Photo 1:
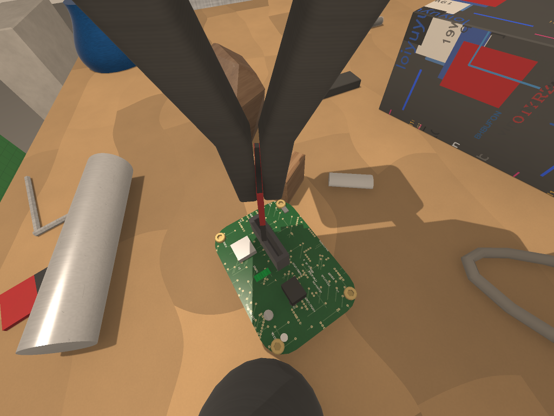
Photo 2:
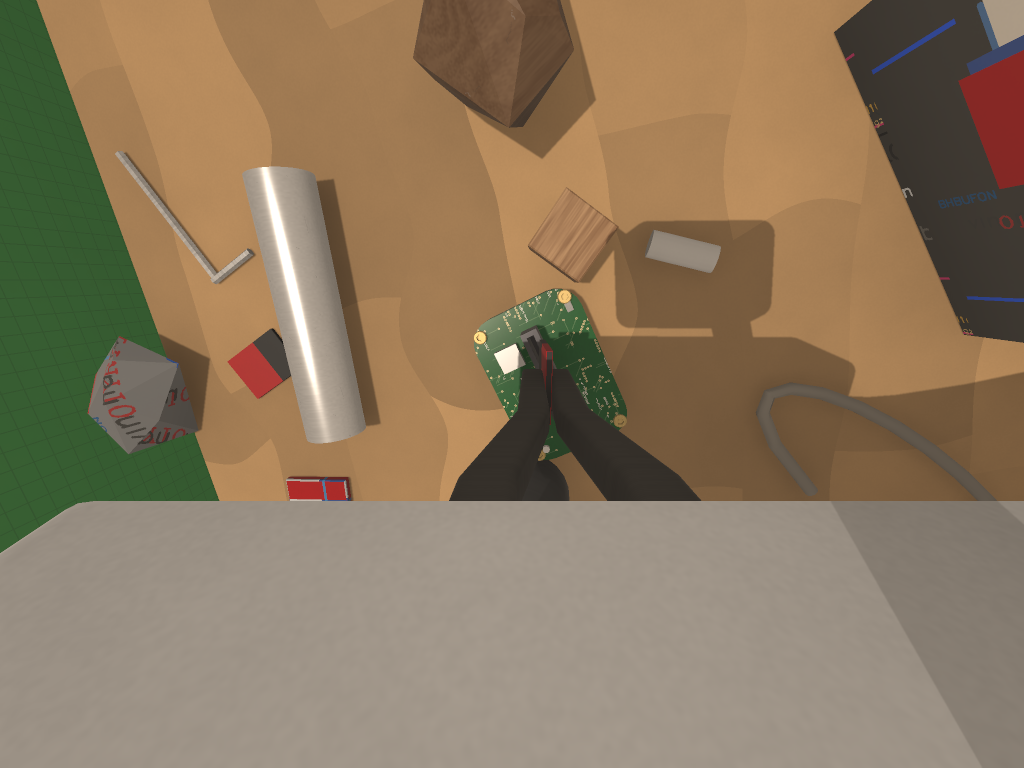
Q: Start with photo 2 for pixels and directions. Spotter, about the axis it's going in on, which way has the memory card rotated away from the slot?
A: Clockwise

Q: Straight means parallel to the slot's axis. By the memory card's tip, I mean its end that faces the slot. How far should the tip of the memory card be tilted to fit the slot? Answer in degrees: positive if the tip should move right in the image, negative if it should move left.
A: +4°

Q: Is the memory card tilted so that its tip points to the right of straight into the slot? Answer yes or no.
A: no

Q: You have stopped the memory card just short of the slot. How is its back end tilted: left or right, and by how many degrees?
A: Right, 4°

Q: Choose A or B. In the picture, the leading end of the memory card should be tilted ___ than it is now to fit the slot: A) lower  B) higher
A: B

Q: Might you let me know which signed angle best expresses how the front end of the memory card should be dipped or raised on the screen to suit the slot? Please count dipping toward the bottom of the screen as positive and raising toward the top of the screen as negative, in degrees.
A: -2°

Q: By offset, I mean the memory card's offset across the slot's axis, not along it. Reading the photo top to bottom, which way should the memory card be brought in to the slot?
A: Toward the bottom

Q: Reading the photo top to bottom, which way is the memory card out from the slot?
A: Toward the top

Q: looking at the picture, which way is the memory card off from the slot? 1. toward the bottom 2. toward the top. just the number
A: 2
